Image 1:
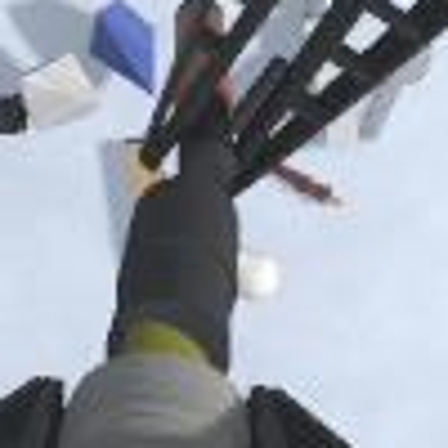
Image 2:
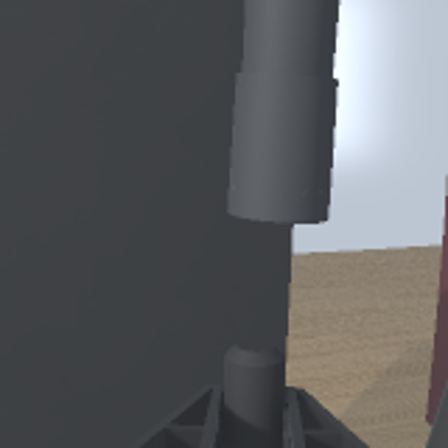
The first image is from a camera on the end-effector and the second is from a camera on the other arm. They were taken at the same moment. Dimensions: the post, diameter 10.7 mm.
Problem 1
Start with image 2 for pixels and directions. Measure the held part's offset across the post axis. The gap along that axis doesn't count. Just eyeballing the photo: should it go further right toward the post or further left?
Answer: It should go further left.
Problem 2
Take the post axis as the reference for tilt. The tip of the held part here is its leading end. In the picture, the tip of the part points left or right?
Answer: left
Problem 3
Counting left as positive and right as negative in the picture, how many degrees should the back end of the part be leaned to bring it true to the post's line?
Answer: 2°
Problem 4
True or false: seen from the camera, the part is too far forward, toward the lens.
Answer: False
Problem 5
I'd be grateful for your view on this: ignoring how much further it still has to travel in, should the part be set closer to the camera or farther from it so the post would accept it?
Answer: closer
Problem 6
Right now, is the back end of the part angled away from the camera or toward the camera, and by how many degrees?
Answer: Away from the camera, 2 degrees
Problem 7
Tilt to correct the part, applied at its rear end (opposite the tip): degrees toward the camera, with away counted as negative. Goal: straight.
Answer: 2°
